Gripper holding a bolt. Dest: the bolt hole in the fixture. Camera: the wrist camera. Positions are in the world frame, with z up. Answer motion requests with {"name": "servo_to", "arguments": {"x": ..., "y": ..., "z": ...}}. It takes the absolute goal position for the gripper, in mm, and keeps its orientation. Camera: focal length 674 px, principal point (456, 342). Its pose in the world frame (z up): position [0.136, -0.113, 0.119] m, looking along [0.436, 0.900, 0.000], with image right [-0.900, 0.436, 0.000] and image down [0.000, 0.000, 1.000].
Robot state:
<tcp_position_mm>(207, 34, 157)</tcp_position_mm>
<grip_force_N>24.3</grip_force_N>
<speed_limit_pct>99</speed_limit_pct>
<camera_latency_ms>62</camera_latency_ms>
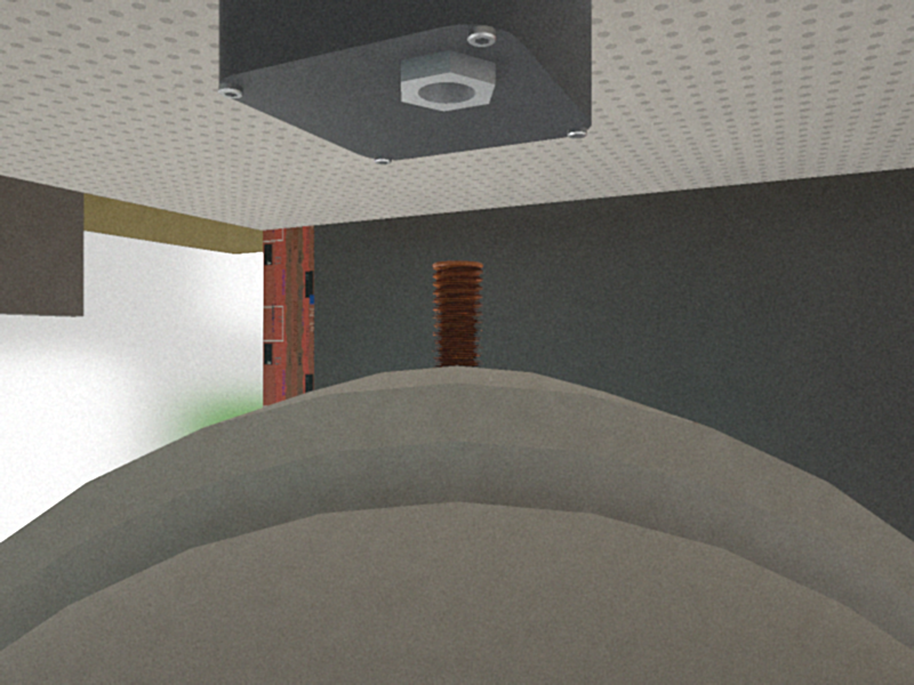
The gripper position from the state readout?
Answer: (207, 34, 157)

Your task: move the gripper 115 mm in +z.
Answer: {"name": "servo_to", "arguments": {"x": 207, "y": 34, "z": 272}}

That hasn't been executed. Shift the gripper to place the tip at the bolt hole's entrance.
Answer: {"name": "servo_to", "arguments": {"x": 209, "y": 33, "z": 118}}
